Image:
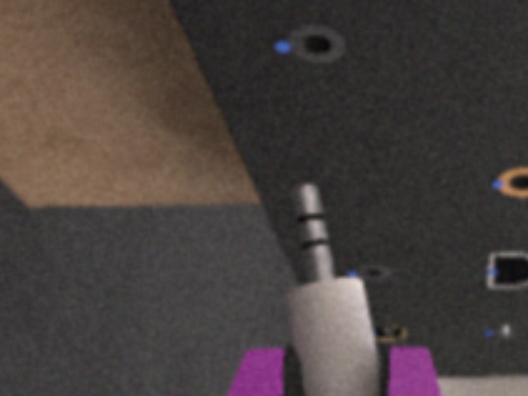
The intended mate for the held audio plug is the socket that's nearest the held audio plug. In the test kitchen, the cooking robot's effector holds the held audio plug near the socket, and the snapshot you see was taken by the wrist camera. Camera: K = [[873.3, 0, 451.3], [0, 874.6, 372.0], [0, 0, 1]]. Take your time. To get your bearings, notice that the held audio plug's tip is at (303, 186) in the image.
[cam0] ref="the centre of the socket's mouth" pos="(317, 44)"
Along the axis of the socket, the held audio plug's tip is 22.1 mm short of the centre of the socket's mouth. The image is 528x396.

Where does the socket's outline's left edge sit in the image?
(302, 42)

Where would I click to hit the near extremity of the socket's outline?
(317, 34)

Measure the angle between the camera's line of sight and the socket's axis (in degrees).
52°

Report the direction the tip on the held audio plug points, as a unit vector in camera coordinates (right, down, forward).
[-0.21, -0.98, 0.07]

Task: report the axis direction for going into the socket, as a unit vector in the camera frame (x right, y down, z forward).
[-0.01, -0.95, 0.31]

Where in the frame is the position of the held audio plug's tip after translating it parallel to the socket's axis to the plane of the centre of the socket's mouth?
(310, 47)

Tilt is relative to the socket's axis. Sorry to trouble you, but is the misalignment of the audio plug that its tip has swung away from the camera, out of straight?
No

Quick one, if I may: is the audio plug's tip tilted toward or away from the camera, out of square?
Toward

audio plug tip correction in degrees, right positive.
14
